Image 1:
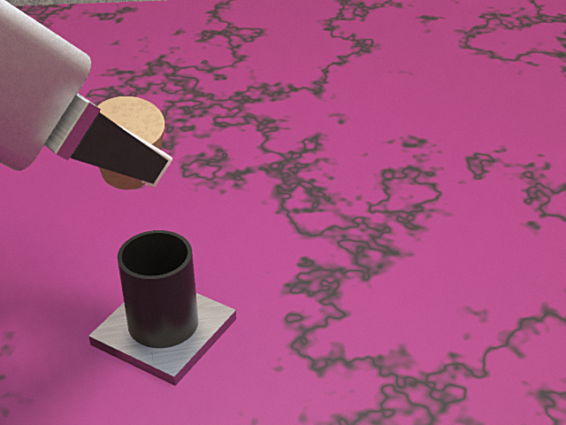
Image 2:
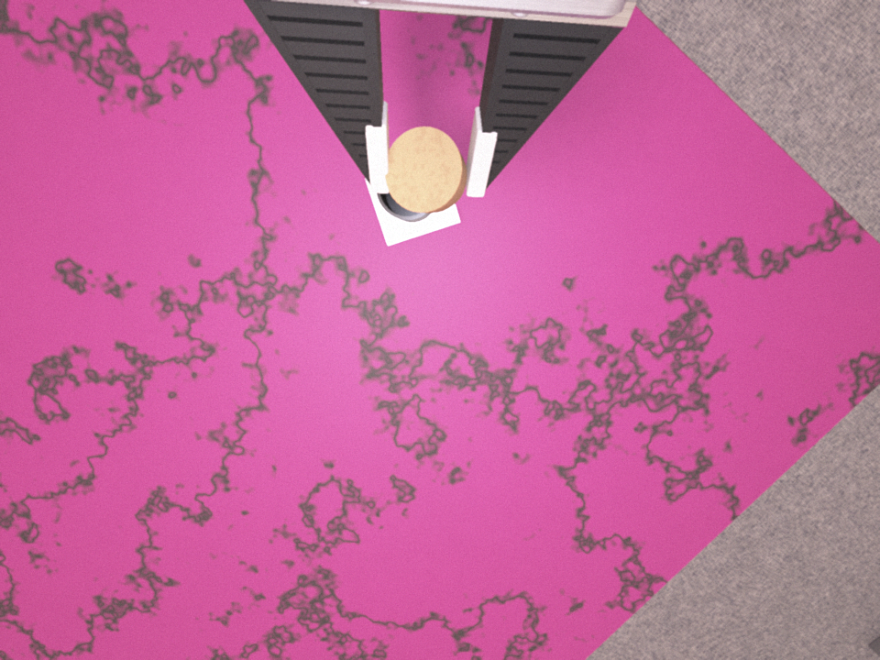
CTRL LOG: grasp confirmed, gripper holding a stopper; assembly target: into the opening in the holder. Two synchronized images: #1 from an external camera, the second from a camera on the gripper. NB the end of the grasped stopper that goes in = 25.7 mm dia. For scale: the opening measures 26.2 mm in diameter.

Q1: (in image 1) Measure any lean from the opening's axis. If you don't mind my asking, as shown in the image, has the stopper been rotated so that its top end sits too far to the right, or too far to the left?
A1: Its top end sits 6° too far to the right.
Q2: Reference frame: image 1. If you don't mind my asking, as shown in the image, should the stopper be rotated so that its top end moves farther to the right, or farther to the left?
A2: Its top end should move 6° farther to the left.
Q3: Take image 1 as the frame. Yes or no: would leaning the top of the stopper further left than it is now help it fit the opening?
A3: yes
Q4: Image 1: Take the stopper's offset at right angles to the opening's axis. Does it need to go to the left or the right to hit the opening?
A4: right
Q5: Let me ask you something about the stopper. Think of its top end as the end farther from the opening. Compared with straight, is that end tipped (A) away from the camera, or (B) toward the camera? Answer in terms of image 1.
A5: B
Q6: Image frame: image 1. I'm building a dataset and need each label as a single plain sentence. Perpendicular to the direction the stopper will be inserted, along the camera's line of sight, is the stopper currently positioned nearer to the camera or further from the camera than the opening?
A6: It is positioned further from the camera.
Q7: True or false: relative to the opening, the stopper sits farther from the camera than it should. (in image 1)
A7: True
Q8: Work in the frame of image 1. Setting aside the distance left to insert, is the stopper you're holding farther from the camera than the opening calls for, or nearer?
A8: Farther
